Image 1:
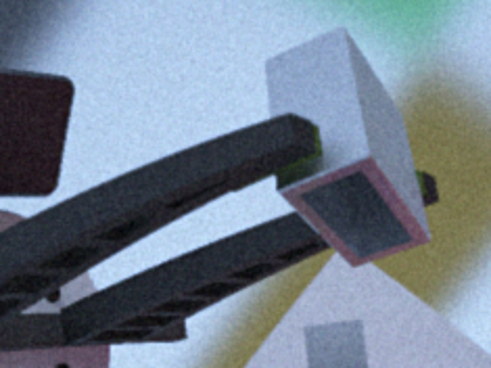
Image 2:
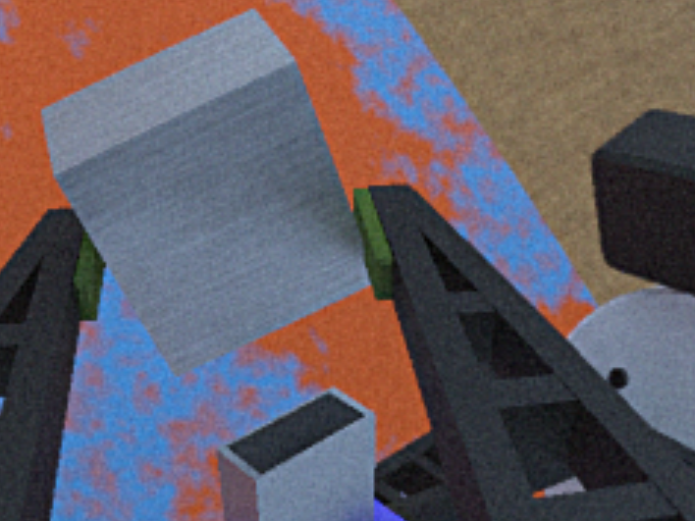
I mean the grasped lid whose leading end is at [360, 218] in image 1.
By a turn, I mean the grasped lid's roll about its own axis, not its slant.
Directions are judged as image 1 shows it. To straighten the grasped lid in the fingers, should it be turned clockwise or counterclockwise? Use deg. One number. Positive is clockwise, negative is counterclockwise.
-13
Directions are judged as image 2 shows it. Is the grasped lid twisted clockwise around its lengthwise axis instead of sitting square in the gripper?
no
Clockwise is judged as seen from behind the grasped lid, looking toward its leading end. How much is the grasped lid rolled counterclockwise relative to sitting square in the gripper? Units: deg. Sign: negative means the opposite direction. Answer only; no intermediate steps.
+13
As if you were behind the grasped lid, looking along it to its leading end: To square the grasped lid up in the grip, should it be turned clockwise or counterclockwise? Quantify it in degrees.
clockwise, 13 degrees
